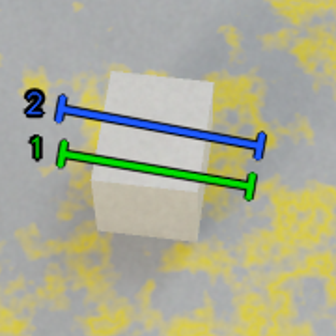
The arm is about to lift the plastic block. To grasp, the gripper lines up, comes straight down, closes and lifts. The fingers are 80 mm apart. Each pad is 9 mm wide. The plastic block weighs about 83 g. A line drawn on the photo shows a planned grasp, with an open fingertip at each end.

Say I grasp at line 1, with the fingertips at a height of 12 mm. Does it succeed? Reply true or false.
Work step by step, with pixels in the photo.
Open fingertips: (62, 153) and (250, 186)
Way in: clear.
The fingers overlap it by 32 mm from their tips.
Width at the pads: 42 mm
Once gripped, the pads press on it head-on.
Weight: about 83 g
Center of mass: (154, 157), 1 mm horizontally from the middle of where it's gripped
The pads can hold that.
Answer: true
